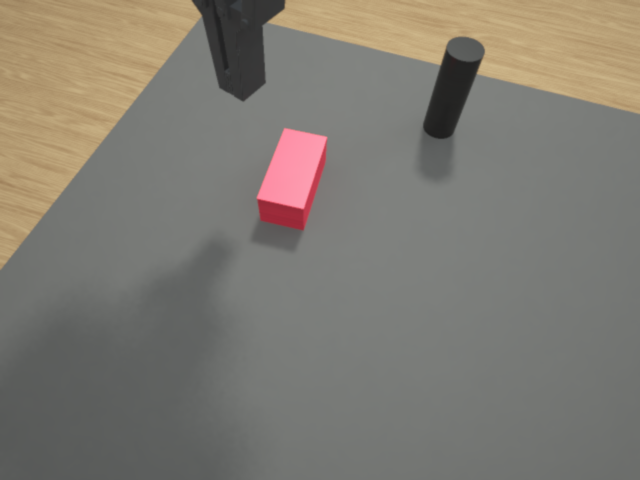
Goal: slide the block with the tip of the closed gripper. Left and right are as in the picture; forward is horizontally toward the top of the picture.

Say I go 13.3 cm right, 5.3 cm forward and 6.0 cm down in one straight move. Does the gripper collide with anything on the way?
Yes
